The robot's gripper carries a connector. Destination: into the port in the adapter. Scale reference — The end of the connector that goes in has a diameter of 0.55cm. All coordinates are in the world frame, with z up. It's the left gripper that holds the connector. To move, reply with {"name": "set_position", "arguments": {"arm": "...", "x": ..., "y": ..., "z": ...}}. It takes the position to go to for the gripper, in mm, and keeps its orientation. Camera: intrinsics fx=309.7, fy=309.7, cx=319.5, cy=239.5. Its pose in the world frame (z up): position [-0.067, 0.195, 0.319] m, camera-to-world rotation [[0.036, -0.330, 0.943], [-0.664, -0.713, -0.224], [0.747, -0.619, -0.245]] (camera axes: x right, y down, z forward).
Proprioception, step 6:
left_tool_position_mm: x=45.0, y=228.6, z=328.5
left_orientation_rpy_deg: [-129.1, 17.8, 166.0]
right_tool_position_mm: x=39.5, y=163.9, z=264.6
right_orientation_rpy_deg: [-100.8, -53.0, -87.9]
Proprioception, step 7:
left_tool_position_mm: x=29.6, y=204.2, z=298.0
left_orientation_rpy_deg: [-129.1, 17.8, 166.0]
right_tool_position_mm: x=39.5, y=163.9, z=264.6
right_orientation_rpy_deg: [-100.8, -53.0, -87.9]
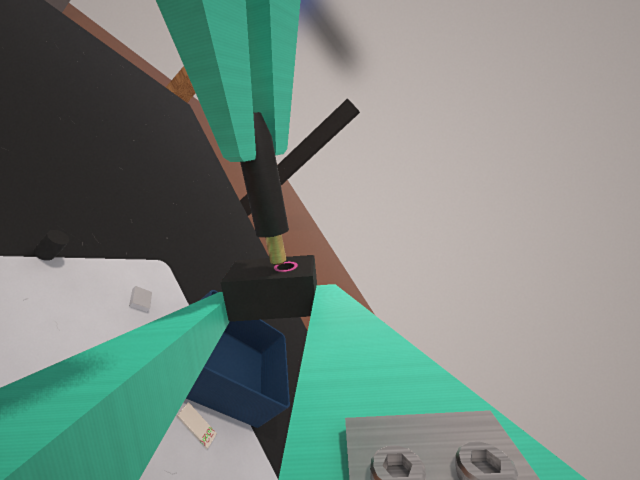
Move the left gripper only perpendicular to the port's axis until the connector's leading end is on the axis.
{"name": "set_position", "arguments": {"arm": "left", "x": 32.4, "y": 203.2, "z": 299.3}}

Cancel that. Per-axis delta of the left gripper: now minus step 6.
x=-15.4, y=-24.4, z=-30.5
